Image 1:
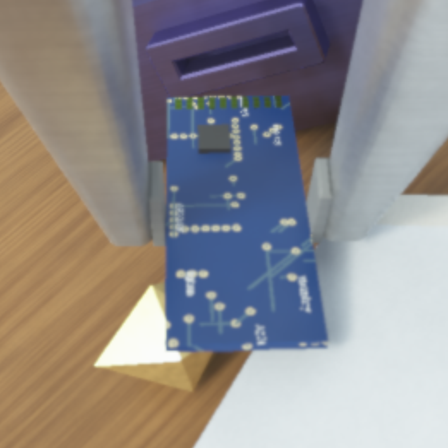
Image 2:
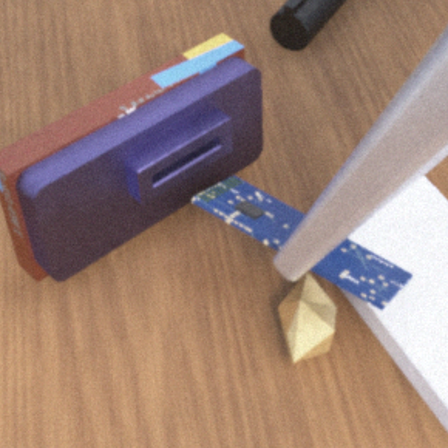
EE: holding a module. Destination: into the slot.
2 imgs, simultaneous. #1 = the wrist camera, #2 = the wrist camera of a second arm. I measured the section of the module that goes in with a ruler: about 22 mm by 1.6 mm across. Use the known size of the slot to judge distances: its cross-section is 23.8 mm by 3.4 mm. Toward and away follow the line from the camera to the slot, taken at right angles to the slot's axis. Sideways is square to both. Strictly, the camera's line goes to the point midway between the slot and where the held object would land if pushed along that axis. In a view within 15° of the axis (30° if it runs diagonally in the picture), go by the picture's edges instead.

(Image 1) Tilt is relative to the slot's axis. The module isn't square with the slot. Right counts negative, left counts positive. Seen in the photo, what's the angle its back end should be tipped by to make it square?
15°
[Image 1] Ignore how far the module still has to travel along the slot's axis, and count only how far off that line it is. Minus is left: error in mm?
3 mm
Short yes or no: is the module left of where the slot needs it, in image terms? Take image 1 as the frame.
No
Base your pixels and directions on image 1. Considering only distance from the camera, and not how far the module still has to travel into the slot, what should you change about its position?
Move it closer to the camera
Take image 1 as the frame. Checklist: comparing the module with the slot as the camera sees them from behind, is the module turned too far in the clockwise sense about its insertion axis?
Yes
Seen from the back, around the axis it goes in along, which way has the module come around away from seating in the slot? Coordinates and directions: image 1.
Clockwise
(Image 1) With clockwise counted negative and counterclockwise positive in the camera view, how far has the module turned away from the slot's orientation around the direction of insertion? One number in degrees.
-24°
